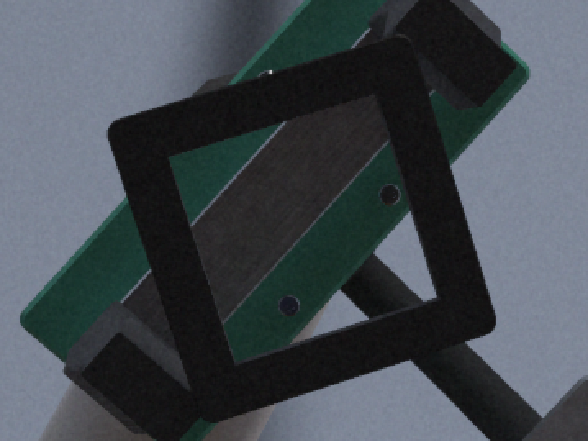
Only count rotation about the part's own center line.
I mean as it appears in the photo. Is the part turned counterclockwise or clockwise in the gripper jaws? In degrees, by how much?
30° clockwise
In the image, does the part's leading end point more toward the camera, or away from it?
toward
